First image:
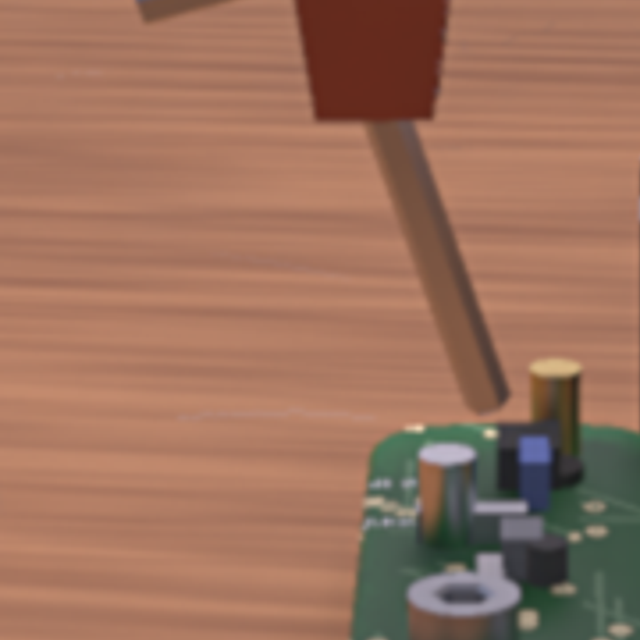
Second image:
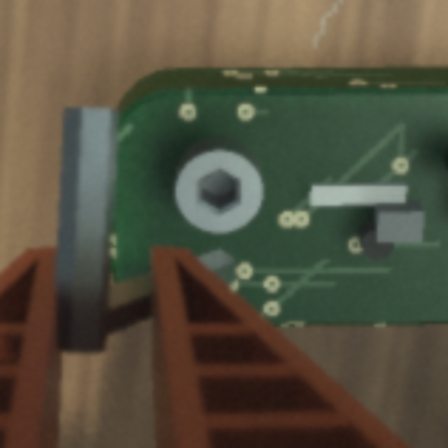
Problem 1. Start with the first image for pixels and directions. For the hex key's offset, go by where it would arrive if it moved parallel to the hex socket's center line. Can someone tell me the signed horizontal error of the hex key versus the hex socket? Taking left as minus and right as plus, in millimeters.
+2 mm
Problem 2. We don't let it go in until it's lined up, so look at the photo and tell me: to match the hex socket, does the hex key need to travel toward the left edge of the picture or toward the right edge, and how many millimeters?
Toward the left edge, 2 mm
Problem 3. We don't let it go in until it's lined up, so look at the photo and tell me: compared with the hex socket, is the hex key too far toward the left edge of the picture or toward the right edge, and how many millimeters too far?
Toward the right edge, 2 mm
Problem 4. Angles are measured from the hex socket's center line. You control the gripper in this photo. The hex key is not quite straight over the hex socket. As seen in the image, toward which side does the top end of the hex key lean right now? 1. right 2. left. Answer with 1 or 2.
2
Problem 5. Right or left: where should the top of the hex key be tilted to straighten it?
right
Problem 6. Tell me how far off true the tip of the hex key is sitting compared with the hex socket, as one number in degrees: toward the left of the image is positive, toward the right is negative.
-17°
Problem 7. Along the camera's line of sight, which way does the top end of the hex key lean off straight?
Toward the camera
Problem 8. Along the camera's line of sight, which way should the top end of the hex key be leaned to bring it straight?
Away from the camera
